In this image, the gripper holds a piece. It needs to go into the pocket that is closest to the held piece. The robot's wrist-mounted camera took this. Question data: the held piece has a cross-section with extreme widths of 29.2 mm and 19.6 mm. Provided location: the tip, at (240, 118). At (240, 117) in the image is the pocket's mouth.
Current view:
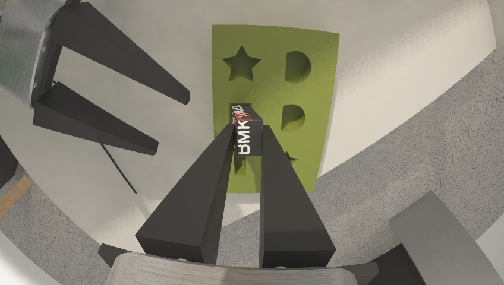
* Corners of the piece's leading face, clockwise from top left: (232, 106), (249, 105), (248, 130), (232, 131)
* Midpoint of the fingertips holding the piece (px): (248, 132)
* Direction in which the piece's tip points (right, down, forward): [-0.15, -0.30, 0.94]
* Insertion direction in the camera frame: [-0.05, -0.45, 0.89]

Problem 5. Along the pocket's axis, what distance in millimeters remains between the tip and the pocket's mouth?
Can't tell exactly from this far: roughly 0 to 20 mm. A closer look would settle it.
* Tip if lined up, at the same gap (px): (240, 118)
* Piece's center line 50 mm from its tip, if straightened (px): (240, 138)
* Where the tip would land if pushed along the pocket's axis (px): (240, 117)

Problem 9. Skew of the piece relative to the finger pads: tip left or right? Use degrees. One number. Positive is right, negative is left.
-10

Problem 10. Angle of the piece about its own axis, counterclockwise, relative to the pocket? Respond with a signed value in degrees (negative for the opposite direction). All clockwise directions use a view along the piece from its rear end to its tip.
0

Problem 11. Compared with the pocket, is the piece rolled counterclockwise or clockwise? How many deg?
0 deg

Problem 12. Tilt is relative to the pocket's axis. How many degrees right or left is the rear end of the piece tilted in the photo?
5° right.

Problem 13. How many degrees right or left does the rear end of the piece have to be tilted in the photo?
5° left.

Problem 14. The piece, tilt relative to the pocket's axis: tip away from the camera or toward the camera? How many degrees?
Away, 9 deg

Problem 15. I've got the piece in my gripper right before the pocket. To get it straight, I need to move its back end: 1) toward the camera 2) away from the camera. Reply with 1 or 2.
2
